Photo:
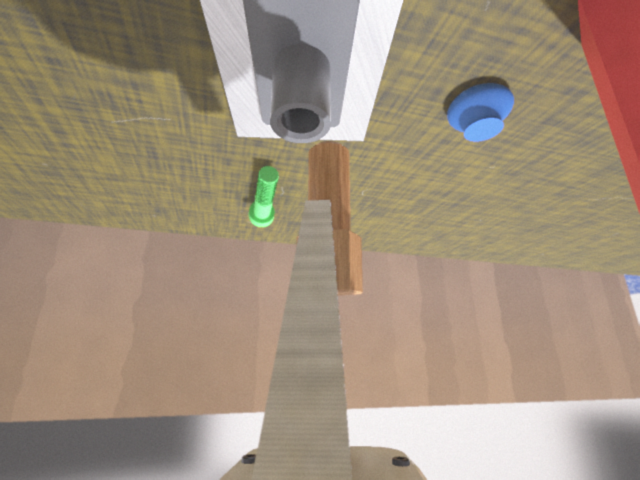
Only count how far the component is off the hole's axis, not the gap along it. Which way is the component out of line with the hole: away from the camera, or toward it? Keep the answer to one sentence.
It is out of line toward the camera.
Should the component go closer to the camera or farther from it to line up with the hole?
Farther
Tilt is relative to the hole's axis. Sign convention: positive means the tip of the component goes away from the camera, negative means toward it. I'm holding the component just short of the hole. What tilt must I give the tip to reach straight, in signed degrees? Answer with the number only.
7
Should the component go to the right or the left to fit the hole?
It should go to the left.
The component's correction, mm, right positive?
-9.5 mm
